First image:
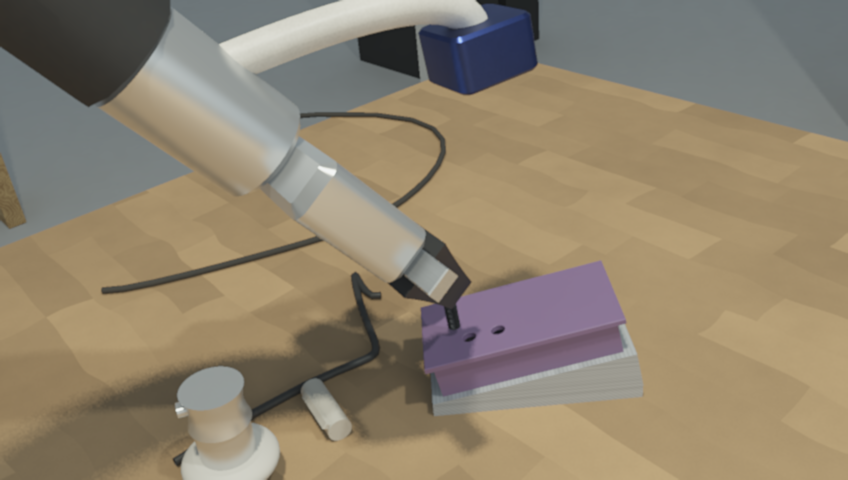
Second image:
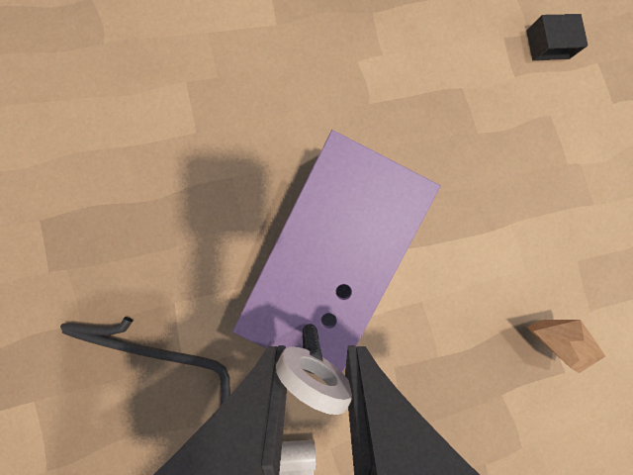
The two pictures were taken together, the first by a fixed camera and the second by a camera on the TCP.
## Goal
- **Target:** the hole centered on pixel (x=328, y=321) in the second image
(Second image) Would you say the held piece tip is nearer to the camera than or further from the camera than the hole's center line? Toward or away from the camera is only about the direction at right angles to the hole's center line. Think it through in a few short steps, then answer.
The second image: leading end at [309, 330], hole at [328, 321]
The first image: leading end at [454, 326], hole at [469, 336]
Let g be the gap along the axis, d the offset away from the second image's camera, and s the offset to the right in the second image
s ≈ -7.6 mm
In the second image it looks 2.8 mm out along the axis: 0.38 g + 0.92 d + 0.08 s = 2.8
In the first image it looks 6.6 mm out along the axis: 0.8 g - 0.22 d - 0.56 s = 6.6
Solving: g = 3.5 mm, d = 2.2 mm
Answer: further
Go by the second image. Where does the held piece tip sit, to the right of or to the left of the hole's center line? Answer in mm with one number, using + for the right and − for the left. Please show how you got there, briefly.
Leading end at [309, 330], hole at [328, 321]
Gap along the axis ≈ 3.6 mm
Pushed straight in, it lands at [310, 327]
Its miss has a component of 18.8 px to the left
Scale that way ≈ 2.47 px/mm
Offset = 18.8 / 2.47 = 7.6 mm
Answer: -7.6
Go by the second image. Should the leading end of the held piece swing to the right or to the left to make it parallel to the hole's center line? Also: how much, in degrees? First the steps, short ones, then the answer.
Leading end at [309, 330]
30 mm back along its center line: [314, 368]
If it were straight, that would be at [307, 377]
The difference has a component of 7.2 px to the right
At about 3.57 px/mm, that's 7.2 / 3.57 = 2.0 mm
Its tail end leans asin(2.0 / 30) = 4° that way, so its leading end points to the left
Answer: right, 4°
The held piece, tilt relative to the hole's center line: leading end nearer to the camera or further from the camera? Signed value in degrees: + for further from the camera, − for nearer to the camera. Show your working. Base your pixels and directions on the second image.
Leading end at [309, 330]
30 mm back along its center line: [314, 368]
If it were straight, that would be at [307, 377]
The difference has a component of 8.1 px nearer to the camera
At about 3.43 px/mm, that's 8.1 / 3.43 = 2.4 mm
Its tail end leans asin(2.4 / 30) = 5° that way, so its leading end points further from the camera
Answer: 5
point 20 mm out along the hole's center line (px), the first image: [457, 302]
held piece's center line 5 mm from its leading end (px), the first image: [452, 317]
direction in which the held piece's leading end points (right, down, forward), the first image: [0.18, 0.83, 0.52]
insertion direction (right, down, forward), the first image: [0.28, 0.82, 0.50]
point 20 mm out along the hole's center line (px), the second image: [331, 345]
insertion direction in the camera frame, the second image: [0.00, -0.07, 1.00]
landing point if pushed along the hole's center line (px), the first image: [456, 332]
